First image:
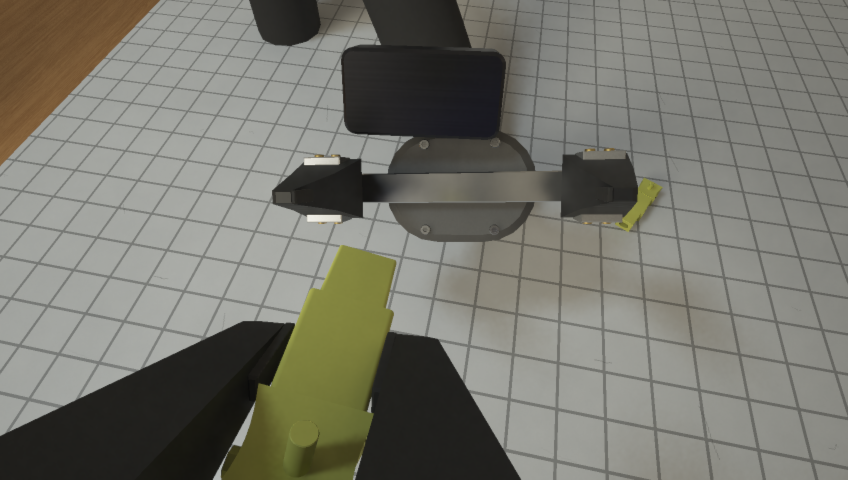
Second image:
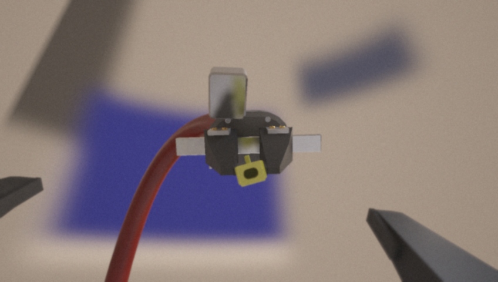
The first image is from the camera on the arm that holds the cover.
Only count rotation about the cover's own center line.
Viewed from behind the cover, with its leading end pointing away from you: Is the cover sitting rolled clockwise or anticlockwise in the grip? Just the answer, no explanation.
clockwise

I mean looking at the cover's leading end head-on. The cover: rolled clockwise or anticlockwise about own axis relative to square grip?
anticlockwise
